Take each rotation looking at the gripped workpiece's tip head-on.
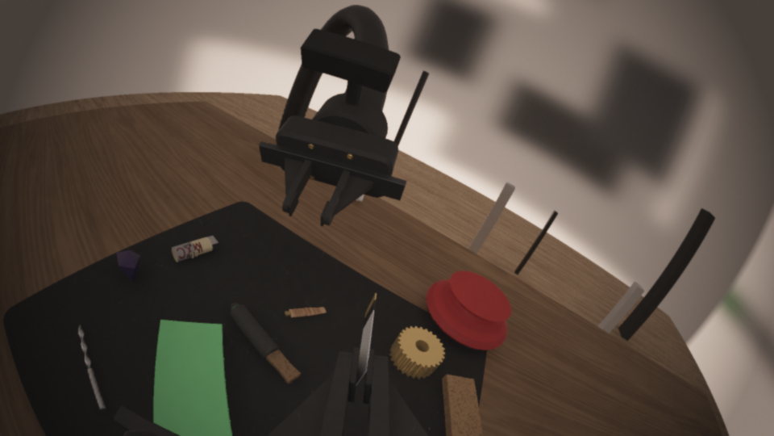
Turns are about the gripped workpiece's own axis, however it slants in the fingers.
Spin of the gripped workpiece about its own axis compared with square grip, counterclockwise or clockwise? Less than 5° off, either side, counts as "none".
counterclockwise
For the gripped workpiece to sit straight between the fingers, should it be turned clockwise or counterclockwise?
clockwise
